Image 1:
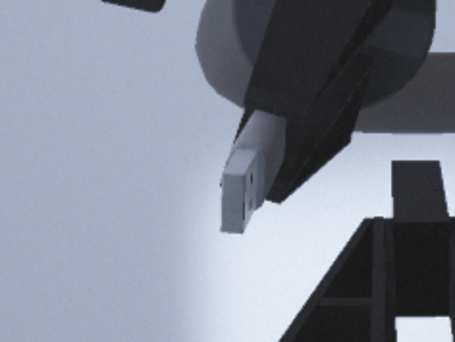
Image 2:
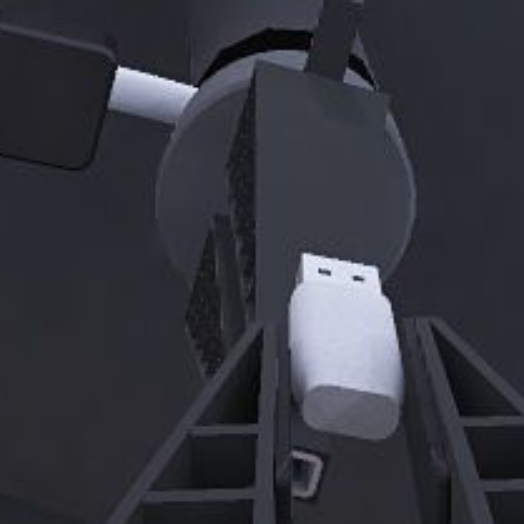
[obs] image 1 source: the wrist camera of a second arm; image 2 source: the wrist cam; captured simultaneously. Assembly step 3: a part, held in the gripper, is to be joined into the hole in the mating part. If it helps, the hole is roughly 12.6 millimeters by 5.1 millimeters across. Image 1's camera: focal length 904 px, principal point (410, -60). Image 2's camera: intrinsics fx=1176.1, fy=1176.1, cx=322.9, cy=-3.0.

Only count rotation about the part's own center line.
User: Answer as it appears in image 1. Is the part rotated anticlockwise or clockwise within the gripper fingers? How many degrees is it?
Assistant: 13° anticlockwise
